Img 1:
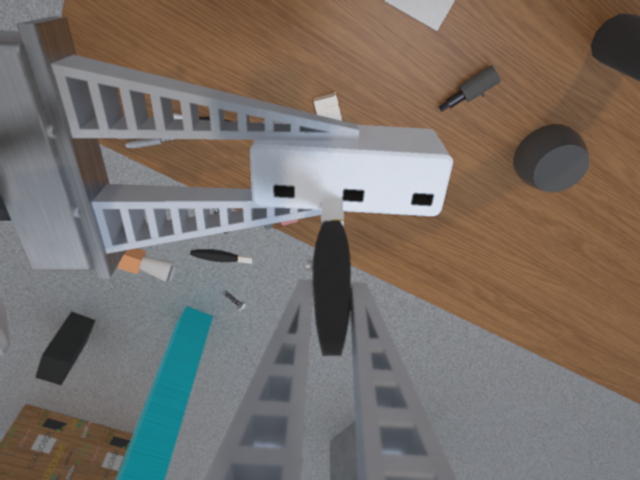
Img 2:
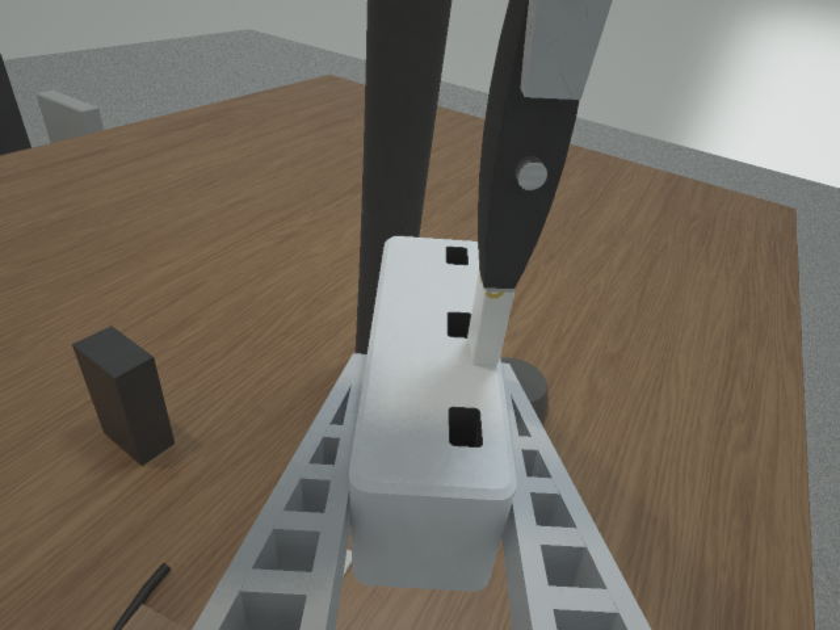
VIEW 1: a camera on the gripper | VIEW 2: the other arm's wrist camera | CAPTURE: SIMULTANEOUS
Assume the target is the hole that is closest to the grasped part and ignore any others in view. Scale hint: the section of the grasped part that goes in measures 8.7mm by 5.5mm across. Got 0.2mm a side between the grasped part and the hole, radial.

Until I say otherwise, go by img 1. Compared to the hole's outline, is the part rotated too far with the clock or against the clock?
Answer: against
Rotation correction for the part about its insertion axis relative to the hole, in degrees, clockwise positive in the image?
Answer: +5
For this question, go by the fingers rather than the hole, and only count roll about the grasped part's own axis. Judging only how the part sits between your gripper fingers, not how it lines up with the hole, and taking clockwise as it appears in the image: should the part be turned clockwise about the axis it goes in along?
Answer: Yes
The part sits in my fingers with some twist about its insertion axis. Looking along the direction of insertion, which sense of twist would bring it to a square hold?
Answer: Clockwise
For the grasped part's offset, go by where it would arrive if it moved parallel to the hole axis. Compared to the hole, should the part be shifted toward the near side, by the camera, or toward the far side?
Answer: Toward the near side, 3 mm.
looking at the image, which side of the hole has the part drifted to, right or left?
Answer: left
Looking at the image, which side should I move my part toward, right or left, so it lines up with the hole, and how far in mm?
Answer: Right, 9 mm
